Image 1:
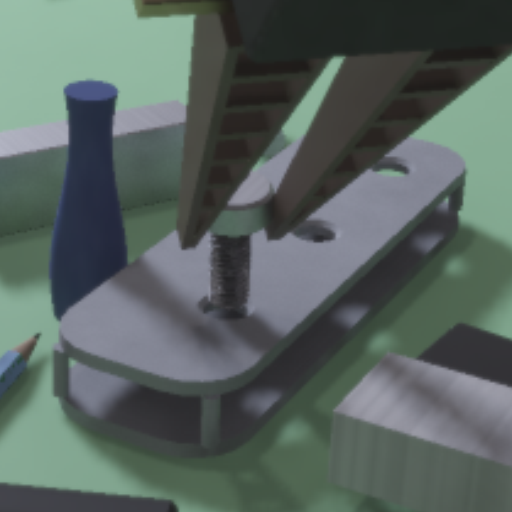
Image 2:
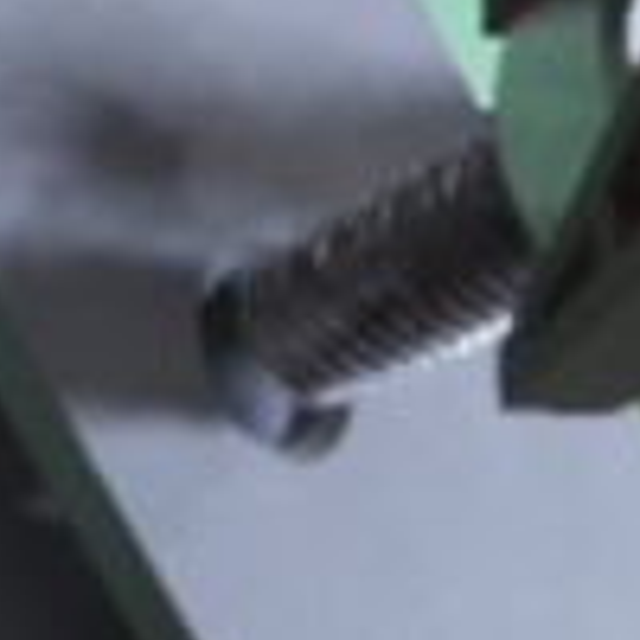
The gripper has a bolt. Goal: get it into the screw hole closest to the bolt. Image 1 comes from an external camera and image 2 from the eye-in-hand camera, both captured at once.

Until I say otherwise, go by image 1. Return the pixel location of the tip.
[228, 298]
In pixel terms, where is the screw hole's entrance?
[225, 306]
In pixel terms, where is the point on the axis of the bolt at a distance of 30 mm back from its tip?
[231, 209]
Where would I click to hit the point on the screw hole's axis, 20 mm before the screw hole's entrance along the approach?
[229, 243]
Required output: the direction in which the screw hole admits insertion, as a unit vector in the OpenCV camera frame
[-0.04, 0.88, 0.48]
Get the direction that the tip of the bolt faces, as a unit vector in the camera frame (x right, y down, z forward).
[-0.02, 0.82, 0.57]
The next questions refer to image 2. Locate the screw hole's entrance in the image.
[278, 352]
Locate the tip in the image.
[298, 331]
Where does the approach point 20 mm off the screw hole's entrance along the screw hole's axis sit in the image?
[513, 267]
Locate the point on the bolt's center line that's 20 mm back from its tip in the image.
[519, 221]
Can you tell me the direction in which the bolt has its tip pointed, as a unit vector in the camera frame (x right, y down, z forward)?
[-0.54, 0.27, 0.80]
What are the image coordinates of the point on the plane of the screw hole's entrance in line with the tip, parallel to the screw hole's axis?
[260, 345]
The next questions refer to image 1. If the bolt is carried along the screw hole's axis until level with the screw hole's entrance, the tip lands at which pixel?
[228, 309]
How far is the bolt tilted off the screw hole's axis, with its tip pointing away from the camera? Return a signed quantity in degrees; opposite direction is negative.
6
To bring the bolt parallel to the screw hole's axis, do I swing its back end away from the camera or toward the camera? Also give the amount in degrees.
away, 6°
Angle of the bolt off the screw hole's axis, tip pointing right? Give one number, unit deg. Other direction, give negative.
1
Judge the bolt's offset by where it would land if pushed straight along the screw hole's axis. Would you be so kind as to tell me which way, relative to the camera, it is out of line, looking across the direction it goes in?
Toward the camera
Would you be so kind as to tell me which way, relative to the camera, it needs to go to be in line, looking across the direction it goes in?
Away from the camera
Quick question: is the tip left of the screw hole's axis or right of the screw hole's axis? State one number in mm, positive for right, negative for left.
0.6
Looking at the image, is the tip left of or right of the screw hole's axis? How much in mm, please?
right, 0.6 mm
